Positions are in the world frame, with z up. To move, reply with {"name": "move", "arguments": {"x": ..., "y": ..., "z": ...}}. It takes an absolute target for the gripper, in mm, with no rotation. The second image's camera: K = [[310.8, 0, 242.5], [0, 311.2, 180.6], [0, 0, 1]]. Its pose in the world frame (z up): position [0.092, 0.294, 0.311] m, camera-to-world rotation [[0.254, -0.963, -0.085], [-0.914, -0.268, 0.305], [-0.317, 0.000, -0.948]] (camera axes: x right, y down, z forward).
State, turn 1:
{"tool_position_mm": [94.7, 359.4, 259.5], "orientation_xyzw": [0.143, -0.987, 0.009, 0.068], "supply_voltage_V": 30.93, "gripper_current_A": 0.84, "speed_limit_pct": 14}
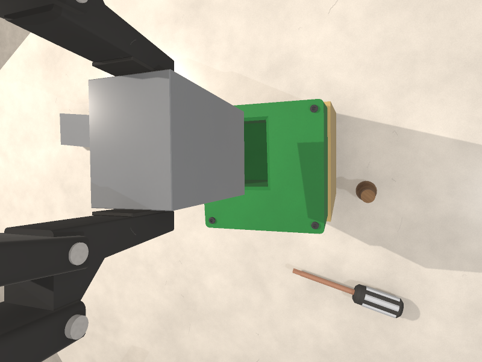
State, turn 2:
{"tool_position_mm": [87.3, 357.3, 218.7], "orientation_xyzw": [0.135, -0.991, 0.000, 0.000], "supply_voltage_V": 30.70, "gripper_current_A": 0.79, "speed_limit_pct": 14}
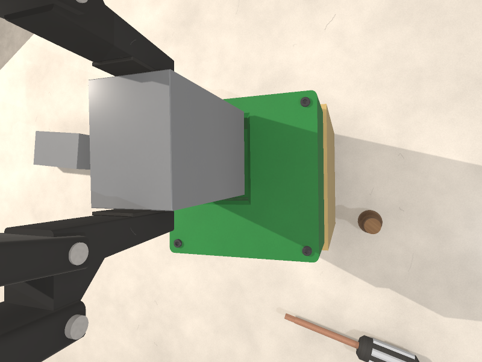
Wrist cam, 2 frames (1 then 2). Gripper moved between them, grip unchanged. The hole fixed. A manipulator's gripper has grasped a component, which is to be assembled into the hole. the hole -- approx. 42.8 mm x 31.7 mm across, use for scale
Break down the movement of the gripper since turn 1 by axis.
[-7.4, -2.1, -40.8]
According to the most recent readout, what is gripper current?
0.79 A
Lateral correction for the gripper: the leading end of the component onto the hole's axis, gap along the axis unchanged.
{"name": "move", "arguments": {"x": 84.5, "y": 357.2, "z": 218.7}}
